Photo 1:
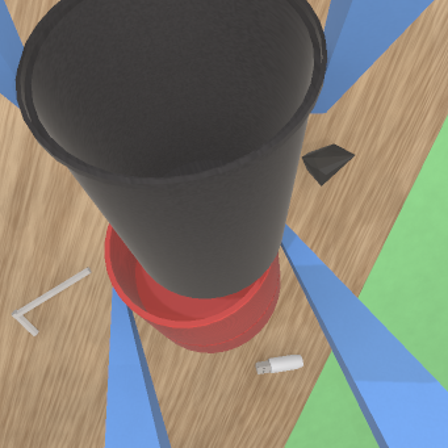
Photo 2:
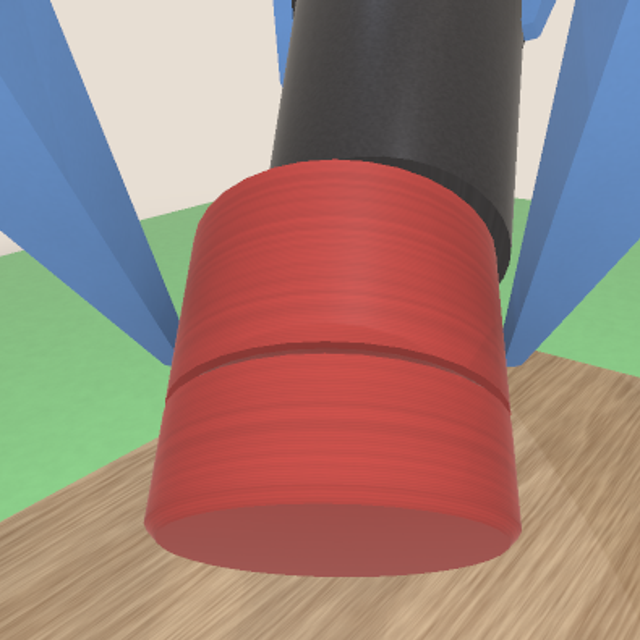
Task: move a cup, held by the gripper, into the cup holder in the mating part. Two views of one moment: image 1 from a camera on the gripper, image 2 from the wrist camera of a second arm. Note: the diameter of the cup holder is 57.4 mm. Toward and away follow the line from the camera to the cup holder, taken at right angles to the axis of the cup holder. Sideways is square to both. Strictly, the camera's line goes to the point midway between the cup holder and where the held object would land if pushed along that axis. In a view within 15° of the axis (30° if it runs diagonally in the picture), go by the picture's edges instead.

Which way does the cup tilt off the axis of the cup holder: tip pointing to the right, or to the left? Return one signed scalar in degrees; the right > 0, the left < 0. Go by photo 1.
-5
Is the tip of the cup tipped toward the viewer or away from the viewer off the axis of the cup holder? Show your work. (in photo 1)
If it were straight, the cup would be seen about 23° from end-on
It's seen about 26° from end-on
Its tail end leans 26 - 23 = 3° away from the viewer, so its tip points toward the viewer
=> toward
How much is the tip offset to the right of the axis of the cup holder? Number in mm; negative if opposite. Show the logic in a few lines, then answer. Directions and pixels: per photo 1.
Tip at [207, 222], cup holder at [188, 235]
Gap along the axis ≈ 4.0 mm
Pushed straight in, it lands at [209, 227]
Its miss has a component of 22.5 px to the right
Scale that way ≈ 2.86 px/mm
Offset = 22.5 / 2.86 = 7.9 mm
=> +7.9
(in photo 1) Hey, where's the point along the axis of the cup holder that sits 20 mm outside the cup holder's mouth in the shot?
[177, 214]
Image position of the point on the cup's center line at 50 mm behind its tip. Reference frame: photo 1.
[190, 141]
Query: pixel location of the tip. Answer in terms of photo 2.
[384, 256]
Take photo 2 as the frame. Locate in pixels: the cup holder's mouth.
[346, 271]
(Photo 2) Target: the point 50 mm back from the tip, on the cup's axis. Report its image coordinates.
[401, 100]
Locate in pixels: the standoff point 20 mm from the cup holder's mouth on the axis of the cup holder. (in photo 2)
[349, 198]
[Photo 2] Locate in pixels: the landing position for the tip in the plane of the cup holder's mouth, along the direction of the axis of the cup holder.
[384, 271]
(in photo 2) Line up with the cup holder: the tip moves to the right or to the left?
left
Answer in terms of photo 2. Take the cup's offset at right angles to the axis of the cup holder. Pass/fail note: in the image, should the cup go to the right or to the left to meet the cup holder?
To the left
